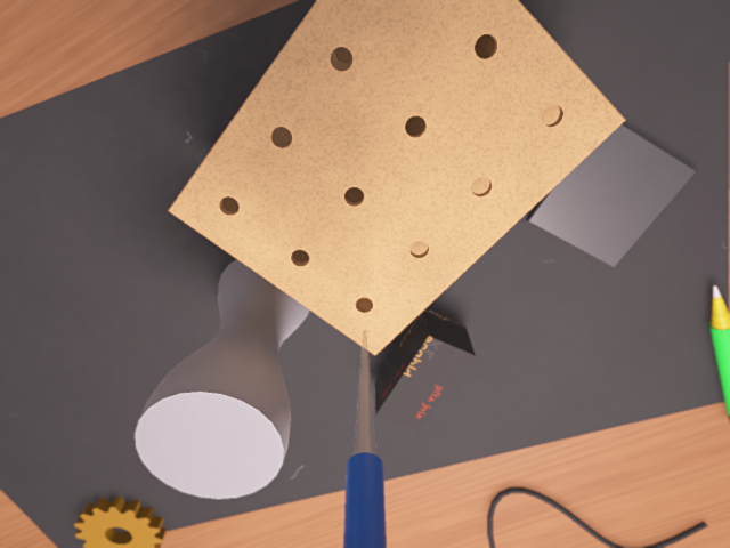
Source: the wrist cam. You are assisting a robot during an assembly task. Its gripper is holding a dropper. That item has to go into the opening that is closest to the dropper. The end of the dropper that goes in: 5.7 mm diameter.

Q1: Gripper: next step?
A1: It's lined up and straight, so guide it straight in.

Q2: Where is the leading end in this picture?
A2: (364, 330)

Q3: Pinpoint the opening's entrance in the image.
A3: (364, 305)

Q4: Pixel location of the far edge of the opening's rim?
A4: (364, 312)

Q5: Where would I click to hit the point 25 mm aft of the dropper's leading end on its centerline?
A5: (364, 379)

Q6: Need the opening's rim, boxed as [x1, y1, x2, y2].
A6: [355, 297, 373, 312]

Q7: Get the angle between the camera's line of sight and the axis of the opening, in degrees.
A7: 31

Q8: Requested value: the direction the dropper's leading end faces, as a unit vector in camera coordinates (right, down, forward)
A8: [0.00, -0.46, 0.89]

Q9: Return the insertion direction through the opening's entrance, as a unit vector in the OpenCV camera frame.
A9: [0.00, -0.46, 0.89]

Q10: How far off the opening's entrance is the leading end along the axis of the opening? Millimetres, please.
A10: 17 mm

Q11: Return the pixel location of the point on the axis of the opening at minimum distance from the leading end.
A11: (364, 330)

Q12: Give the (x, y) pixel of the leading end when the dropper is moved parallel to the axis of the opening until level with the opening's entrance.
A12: (364, 305)
